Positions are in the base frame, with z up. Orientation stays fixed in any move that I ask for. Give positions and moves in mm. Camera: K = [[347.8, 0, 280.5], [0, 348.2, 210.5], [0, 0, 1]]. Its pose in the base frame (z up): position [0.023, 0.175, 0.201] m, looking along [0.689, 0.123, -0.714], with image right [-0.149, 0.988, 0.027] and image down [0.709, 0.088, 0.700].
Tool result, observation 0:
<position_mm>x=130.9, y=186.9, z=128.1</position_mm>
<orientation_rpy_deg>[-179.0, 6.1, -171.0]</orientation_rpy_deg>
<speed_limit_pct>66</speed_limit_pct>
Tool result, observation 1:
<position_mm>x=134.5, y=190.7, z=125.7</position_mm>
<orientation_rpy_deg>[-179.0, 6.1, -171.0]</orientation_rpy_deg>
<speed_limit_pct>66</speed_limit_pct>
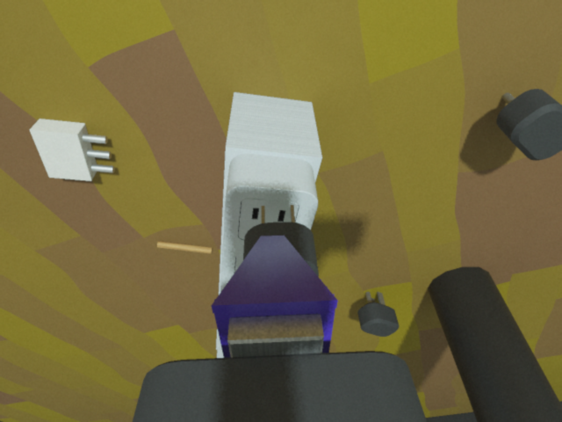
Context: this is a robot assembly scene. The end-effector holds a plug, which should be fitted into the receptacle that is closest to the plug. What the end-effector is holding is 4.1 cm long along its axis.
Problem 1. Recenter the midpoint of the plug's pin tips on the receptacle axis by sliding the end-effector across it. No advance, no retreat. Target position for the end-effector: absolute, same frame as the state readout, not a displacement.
x=145.7, y=187.2, z=125.7

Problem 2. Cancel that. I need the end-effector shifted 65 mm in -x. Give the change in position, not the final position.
x=-65.0, y=0.0, z=0.0
